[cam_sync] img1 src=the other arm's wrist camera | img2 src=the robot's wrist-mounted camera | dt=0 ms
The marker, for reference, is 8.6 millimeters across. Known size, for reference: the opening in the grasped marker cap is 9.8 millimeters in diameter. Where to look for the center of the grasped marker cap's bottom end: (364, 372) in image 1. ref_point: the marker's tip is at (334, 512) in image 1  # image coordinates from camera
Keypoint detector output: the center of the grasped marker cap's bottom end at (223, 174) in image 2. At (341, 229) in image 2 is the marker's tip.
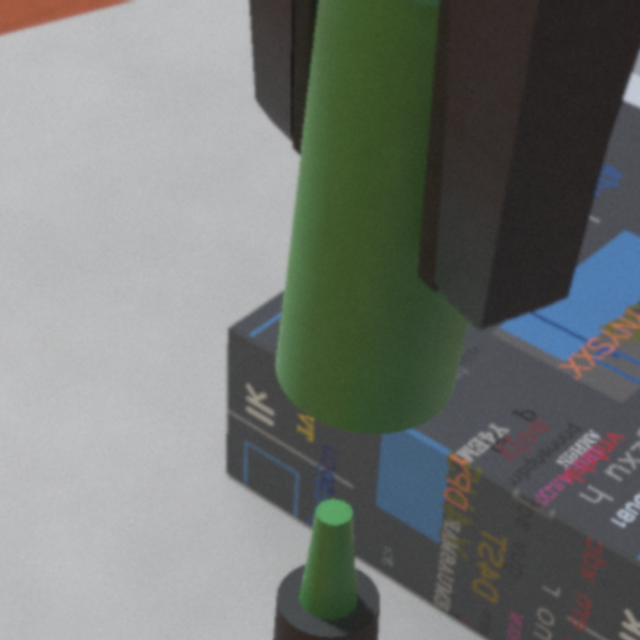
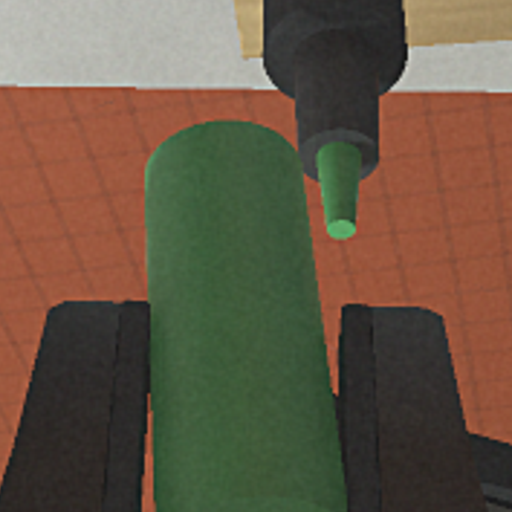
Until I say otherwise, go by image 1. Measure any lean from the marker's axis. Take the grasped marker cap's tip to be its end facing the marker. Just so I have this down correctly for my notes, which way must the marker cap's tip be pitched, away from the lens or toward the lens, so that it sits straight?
Toward
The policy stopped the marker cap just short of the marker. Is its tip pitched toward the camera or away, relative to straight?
Its tip is pitched away from the camera.
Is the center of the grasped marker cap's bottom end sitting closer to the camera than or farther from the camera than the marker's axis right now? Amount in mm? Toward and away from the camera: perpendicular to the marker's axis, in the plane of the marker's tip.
farther, 13.7 mm
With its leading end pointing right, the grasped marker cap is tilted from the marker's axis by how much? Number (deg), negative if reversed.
-4
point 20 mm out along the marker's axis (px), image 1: (349, 288)
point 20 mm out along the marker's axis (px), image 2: (348, 414)
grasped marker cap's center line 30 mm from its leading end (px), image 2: (248, 472)
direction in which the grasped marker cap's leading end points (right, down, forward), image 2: [-0.08, -0.69, 0.72]
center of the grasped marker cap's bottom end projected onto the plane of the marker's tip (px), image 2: (223, 161)
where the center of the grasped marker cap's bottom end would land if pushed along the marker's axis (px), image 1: (363, 389)
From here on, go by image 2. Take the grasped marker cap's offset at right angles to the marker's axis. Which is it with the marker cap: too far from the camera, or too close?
Too close to the camera, 9.1 mm.
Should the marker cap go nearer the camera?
No
